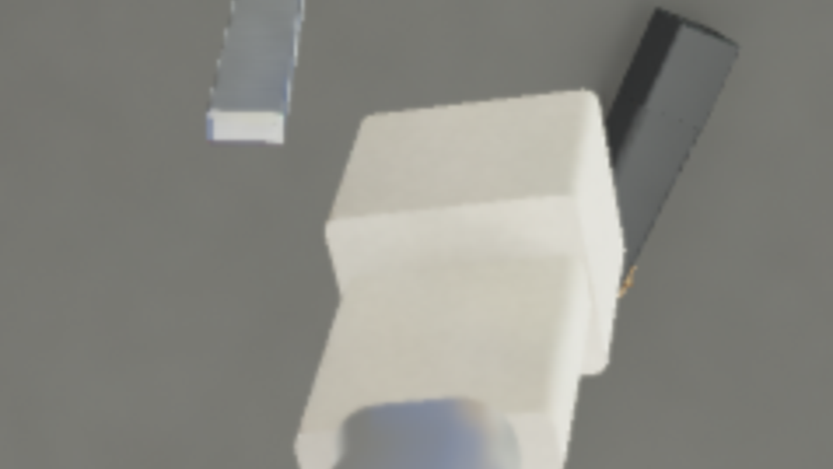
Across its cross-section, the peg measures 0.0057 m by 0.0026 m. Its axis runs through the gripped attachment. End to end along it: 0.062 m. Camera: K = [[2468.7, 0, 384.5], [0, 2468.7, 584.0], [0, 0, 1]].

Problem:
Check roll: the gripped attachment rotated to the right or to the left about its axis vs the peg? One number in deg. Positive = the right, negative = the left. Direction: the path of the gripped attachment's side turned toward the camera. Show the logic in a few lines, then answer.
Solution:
Across its leading end, its midline runs from (379, 199) to (611, 174)
Matched to the peg, that would run from (376, 176) to (612, 198)
So it's rolled about 13° to the left
Answer: -13
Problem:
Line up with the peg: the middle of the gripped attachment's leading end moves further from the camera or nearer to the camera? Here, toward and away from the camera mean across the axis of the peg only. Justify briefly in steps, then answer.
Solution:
Leading end at (494, 187), peg at (244, 131)
Gap along the axis ≈ 6.5 mm
Pushed straight on, it lands at (491, 157)
Its miss has a component of 10.0 px further from the camera
Scale that way ≈ 13.07 px/mm
Offset = 10.0 / 13.07 = 0.8 mm
Answer: Nearer
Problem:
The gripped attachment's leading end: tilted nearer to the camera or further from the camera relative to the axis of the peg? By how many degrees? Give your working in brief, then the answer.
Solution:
If it were straight, the gripped attachment would be seen about 20° from end-on
It's seen about 30° from end-on
Its rear end leans 30 - 20 = 10° further from the camera, so its leading end points nearer to the camera
Answer: 10 degrees nearer
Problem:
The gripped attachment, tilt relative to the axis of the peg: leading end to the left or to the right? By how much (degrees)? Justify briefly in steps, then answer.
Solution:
Leading end at (494, 187)
30 mm back along its center line: (435, 427)
If it were straight, that would be at (506, 357)
The difference has a component of 64.7 px to the left
At about 16.29 px/mm, that's 64.7 / 16.29 = 4.0 mm
Its rear end leans asin(4.0 / 30) = 8° that way, so its leading end points to the right
Answer: 8 degrees right
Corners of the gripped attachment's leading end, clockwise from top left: (359, 114), (596, 86), (626, 258), (398, 281)
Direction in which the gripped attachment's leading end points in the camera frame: [0.16, -0.62, 0.77]
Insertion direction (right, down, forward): [0.01, -0.49, 0.87]
